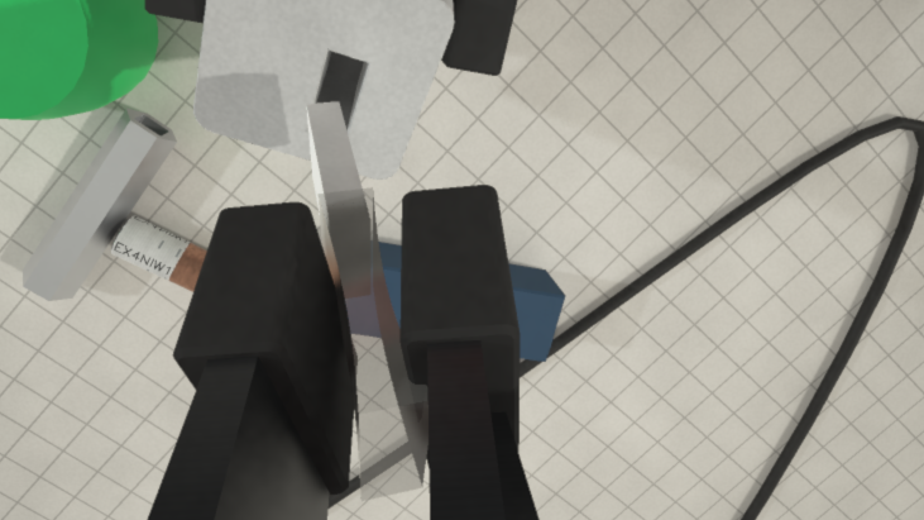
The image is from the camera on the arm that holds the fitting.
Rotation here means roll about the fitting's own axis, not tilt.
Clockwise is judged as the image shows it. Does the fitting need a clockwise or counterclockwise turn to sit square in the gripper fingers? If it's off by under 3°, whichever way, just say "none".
Counterclockwise
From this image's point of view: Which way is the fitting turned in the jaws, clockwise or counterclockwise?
Clockwise
